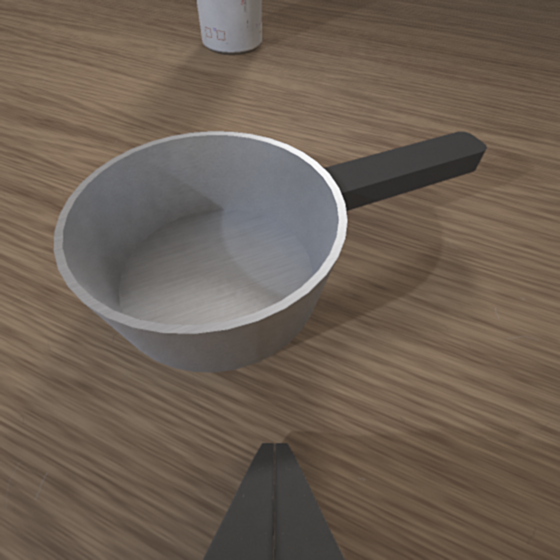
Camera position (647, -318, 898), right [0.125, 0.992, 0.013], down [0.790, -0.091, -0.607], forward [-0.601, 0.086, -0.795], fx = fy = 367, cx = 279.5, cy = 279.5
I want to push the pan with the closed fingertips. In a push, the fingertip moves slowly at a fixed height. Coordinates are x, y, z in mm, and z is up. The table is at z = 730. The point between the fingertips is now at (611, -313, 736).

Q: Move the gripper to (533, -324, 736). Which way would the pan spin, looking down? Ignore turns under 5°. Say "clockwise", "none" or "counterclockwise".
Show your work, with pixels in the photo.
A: The push goes from (274, 449) to (237, 296).
In the photo, it goes mostly up.
The center of mass is at (226, 251). Projected to the push's height, it's at (229, 267).
The push's line passes through the center of mass.
Pushing up, through the center of mass, slides it with almost no turn.
Answer: none
